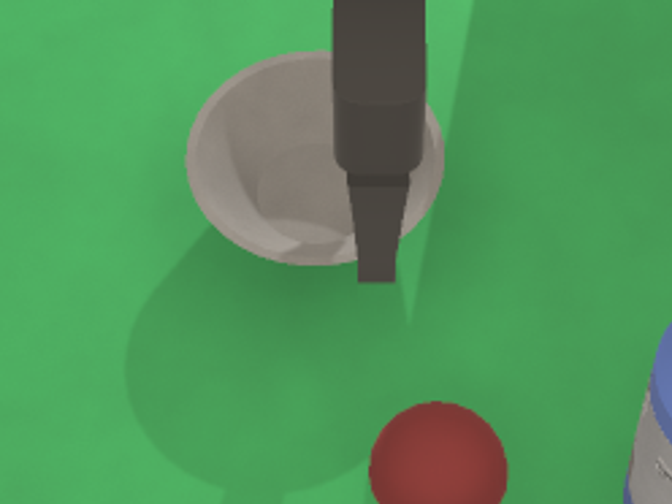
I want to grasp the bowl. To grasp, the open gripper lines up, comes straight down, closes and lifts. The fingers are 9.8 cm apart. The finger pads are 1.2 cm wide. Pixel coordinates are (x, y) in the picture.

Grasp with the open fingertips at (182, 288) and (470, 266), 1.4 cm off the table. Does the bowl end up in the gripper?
No
